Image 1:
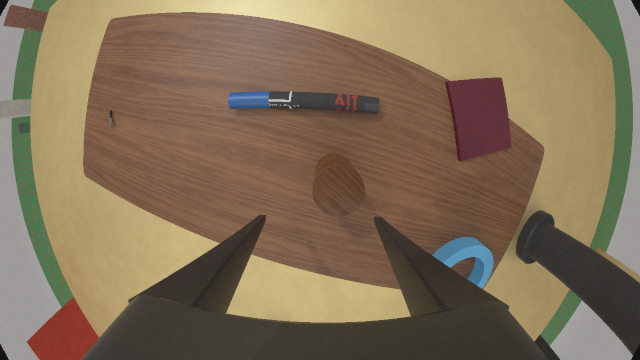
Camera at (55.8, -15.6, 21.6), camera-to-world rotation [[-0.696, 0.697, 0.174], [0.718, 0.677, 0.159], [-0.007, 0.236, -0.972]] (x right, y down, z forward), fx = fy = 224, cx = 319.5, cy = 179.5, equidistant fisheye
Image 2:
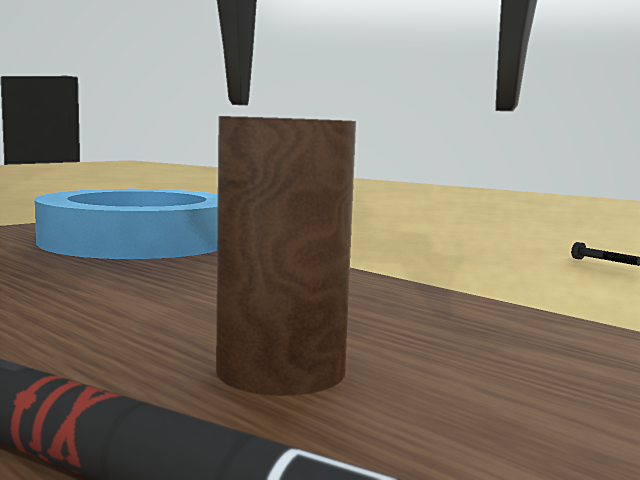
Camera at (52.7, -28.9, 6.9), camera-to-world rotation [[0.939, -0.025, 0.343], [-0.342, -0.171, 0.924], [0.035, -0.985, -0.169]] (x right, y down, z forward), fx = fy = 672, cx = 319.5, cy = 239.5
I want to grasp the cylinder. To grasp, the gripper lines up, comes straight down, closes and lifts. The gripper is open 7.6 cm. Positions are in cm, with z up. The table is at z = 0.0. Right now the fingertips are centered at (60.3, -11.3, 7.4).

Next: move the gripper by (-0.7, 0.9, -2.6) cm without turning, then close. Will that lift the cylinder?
No
